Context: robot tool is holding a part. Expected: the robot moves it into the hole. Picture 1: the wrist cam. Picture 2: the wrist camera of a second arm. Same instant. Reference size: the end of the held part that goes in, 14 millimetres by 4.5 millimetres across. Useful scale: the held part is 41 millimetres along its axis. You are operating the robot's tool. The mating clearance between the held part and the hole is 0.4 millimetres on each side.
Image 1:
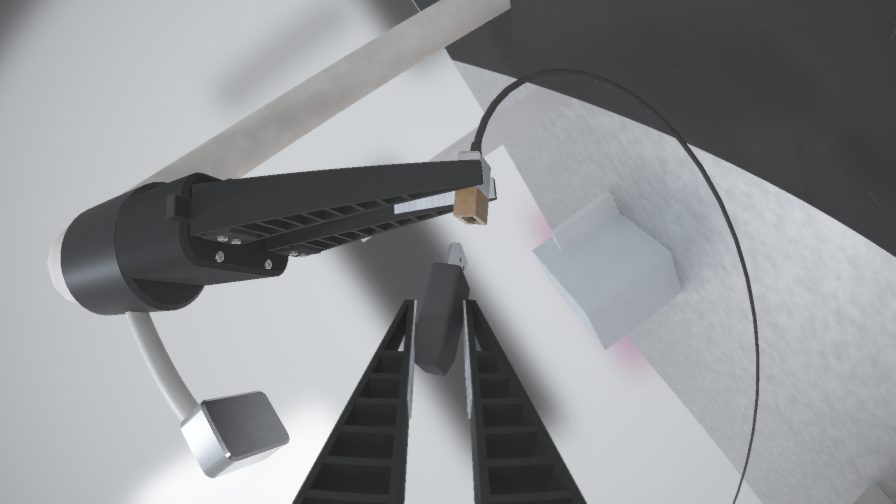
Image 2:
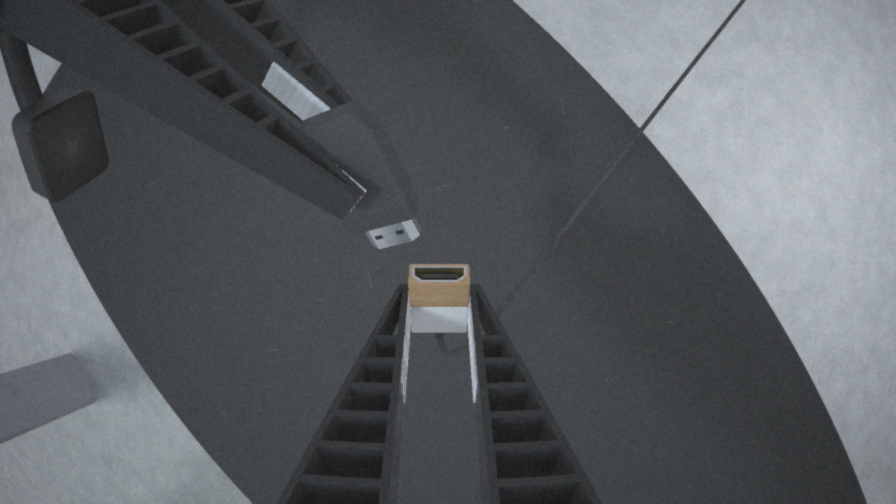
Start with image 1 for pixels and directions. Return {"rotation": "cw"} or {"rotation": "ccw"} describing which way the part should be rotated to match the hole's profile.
{"rotation": "ccw"}
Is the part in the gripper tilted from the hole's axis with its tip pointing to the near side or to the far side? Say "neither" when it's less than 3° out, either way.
Far side
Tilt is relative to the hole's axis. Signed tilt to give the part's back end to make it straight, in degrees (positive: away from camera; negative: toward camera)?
+19°
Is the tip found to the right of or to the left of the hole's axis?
Left
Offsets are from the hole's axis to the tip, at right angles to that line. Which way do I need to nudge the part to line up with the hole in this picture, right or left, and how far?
Right, 3.5 mm
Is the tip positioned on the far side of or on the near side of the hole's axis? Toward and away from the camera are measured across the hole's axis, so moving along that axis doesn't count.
Near side
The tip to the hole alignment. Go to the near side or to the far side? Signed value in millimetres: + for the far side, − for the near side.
11.2
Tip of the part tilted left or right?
Right
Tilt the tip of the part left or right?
Left
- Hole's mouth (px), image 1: (470, 220)
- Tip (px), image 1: (458, 252)
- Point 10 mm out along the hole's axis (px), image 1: (468, 247)
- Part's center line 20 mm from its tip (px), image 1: (445, 307)
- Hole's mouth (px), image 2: (439, 273)
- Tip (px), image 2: (396, 240)
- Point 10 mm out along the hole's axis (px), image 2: (439, 248)
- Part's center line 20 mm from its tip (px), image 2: (364, 184)
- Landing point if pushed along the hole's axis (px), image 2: (399, 274)
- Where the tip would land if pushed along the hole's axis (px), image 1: (461, 213)
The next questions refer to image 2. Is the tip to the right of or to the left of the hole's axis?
Left
